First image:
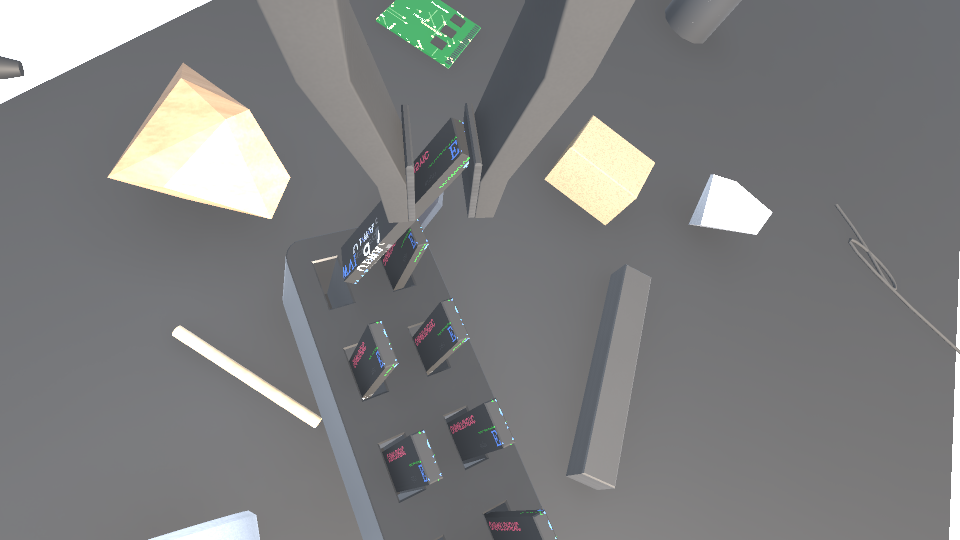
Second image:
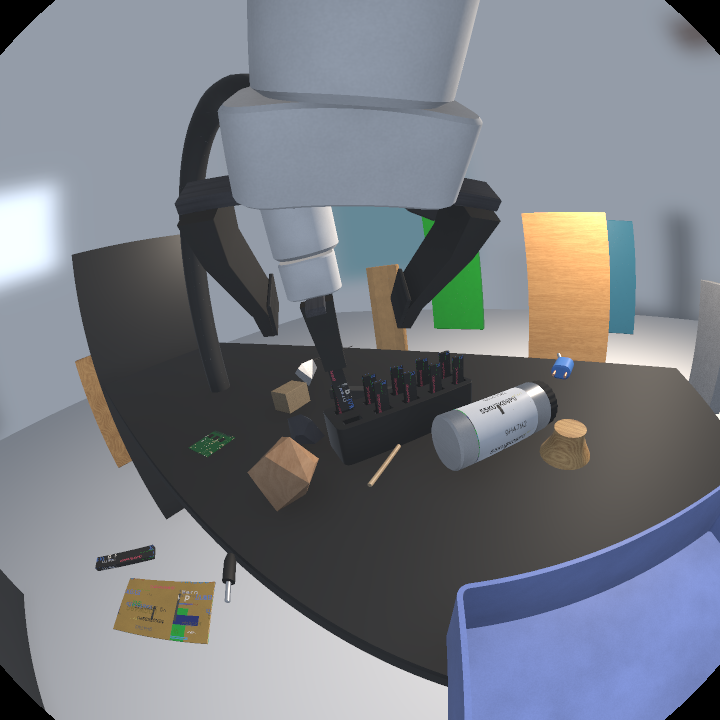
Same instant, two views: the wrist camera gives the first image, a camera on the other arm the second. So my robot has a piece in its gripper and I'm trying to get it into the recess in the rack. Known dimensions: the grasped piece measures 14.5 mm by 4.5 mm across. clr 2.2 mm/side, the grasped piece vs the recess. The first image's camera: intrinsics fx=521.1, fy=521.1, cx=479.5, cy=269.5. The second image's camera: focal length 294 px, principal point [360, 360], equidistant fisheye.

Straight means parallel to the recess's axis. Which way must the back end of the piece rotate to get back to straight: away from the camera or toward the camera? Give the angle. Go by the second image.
Toward the camera, 19.6°

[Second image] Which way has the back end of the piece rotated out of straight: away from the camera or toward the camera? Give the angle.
Away from the camera, 19.6°

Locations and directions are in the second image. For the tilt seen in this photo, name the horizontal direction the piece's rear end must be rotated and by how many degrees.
Right, 8.8°

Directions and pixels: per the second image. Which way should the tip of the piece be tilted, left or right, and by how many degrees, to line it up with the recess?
Left, 8.8 degrees

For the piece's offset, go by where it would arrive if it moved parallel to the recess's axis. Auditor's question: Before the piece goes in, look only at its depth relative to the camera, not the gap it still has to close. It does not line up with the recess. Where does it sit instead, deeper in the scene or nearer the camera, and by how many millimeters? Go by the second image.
Deeper in the scene, 3.9 mm

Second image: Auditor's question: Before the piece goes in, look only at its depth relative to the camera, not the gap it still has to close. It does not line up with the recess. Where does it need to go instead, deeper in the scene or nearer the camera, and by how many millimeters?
Nearer the camera, 3.9 mm

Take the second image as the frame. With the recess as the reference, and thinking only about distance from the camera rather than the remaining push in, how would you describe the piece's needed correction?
Closer to the camera

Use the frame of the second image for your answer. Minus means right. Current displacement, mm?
2.0 mm
